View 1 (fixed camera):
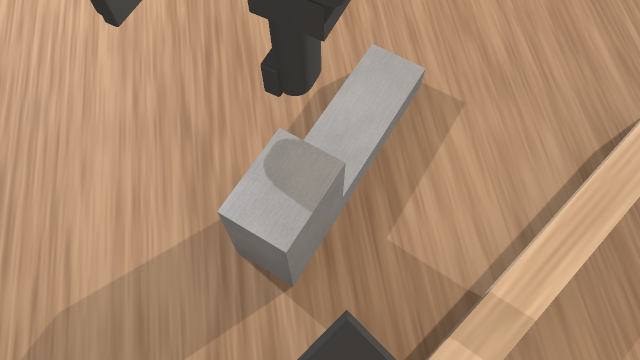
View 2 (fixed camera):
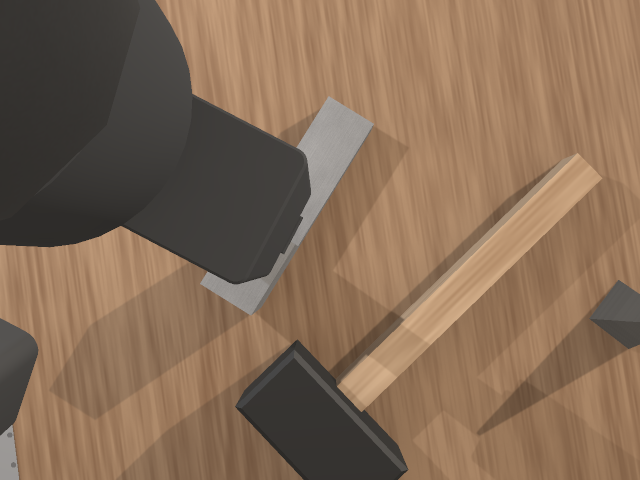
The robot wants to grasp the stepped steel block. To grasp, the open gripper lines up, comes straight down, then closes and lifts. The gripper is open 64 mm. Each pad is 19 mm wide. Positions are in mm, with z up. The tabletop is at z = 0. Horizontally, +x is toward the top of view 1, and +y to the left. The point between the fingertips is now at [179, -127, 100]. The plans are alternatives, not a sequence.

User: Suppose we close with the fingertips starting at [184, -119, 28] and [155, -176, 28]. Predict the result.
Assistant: A finger hits the stepped steel block on the way in.

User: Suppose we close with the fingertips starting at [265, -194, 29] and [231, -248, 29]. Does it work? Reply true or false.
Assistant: false

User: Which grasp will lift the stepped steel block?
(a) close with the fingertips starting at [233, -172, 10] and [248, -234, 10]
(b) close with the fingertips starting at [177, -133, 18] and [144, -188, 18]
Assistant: (b)
